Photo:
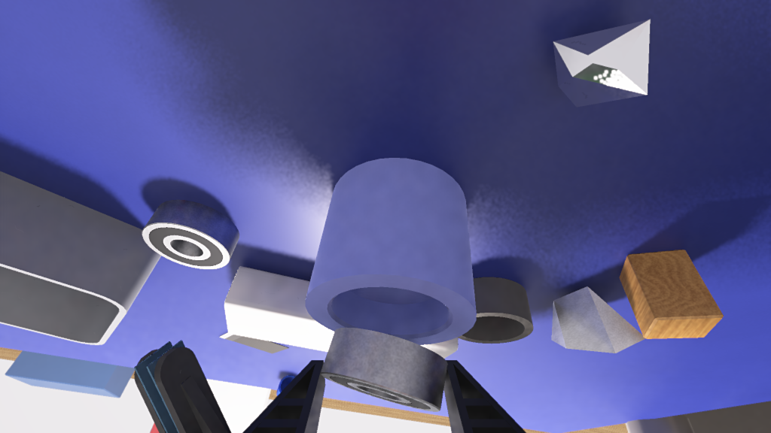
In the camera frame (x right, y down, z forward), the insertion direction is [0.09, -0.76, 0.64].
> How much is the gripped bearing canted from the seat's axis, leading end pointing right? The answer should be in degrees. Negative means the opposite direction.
10
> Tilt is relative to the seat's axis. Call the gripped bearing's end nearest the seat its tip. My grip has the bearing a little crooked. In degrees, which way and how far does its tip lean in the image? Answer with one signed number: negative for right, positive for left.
-10°
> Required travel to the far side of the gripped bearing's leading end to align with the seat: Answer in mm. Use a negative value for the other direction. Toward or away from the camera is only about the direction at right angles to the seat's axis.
-6.2
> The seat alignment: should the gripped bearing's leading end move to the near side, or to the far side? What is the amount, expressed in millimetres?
6.2 mm to the near side
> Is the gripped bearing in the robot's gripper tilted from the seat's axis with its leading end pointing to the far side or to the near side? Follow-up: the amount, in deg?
6° to the near side
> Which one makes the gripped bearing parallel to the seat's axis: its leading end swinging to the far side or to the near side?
Far side
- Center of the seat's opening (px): [389, 316]
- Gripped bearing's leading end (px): [389, 349]
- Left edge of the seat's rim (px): [331, 311]
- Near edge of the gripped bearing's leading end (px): [389, 334]
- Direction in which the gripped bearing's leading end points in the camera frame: [0.26, -0.80, 0.54]
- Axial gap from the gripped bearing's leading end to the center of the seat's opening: 6.8 mm
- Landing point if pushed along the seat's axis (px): [391, 325]
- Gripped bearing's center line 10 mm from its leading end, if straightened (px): [386, 388]
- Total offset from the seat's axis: 6.3 mm
